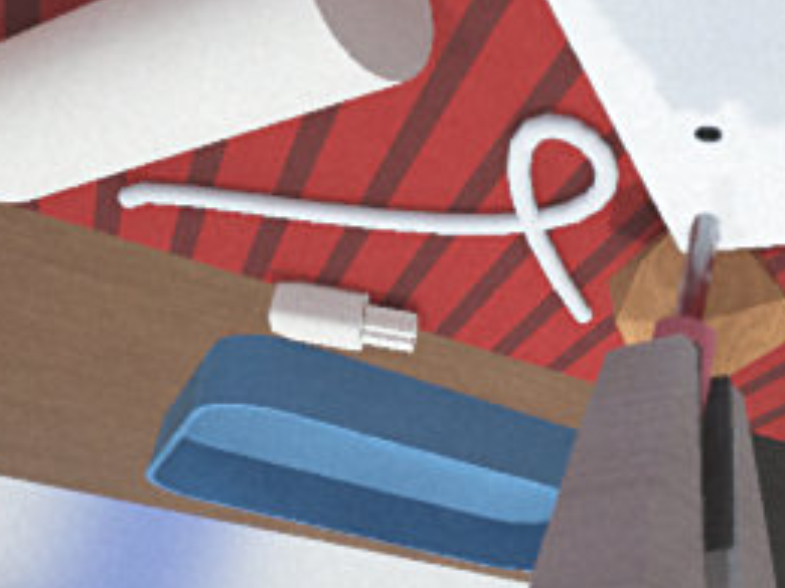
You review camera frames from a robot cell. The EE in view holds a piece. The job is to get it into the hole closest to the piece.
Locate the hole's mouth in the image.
(708, 134)

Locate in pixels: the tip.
(707, 217)

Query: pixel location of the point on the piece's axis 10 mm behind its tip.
(695, 279)

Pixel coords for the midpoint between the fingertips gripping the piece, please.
(678, 367)

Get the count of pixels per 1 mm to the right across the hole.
6.8

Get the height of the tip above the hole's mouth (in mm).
15

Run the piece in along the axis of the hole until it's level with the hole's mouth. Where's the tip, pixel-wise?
(715, 132)

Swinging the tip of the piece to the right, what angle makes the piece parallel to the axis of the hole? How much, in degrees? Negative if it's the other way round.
-5.1
